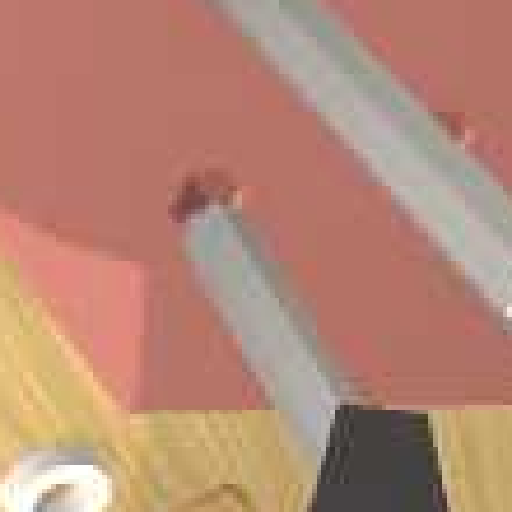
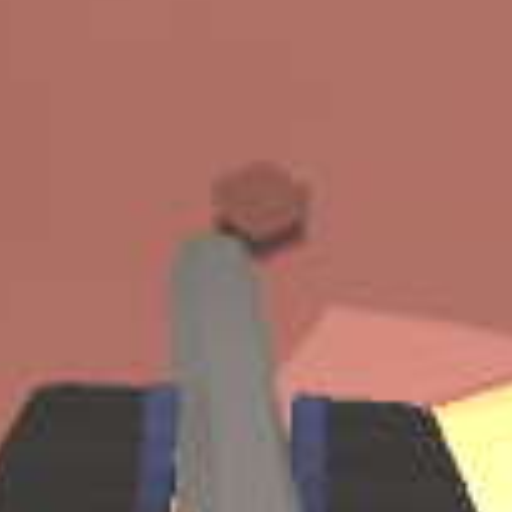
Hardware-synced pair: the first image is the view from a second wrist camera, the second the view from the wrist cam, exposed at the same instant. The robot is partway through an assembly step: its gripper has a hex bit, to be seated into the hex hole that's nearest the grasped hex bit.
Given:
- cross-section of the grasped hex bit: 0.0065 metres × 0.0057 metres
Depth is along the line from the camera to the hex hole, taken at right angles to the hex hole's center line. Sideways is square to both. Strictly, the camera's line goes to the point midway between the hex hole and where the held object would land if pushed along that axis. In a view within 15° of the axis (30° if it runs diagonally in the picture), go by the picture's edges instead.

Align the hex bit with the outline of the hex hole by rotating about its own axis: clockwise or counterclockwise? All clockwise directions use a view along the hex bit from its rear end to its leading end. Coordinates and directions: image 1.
Clockwise
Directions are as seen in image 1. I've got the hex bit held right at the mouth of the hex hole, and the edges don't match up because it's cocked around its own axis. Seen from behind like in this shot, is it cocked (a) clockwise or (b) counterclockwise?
b
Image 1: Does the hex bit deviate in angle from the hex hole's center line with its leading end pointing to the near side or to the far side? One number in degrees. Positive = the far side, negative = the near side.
-1
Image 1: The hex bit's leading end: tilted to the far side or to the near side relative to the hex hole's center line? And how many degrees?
1° to the near side
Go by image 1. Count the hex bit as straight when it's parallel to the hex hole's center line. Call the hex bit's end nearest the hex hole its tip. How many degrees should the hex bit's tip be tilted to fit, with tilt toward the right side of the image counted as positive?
-5°
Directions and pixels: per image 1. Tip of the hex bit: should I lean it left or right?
Left.
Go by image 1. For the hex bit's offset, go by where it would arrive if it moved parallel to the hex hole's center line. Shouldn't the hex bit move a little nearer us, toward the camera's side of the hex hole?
No
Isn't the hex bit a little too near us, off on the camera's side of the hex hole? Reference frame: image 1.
Yes
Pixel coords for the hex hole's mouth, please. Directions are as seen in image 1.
(208, 202)
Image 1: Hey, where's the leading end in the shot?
(211, 226)
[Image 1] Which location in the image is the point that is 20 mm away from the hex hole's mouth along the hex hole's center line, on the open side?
(307, 327)
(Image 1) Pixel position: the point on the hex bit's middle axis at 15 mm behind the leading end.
(277, 337)
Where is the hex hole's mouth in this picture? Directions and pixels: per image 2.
(261, 210)
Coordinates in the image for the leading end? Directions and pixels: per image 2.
(211, 271)
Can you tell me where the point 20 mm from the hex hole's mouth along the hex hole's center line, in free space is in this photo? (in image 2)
(261, 259)
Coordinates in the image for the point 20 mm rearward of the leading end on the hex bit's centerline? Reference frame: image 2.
(221, 356)
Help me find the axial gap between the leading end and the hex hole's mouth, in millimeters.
7.5
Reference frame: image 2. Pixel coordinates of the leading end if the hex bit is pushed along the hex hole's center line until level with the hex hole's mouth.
(213, 252)
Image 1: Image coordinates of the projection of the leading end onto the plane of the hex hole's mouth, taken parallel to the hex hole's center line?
(175, 181)
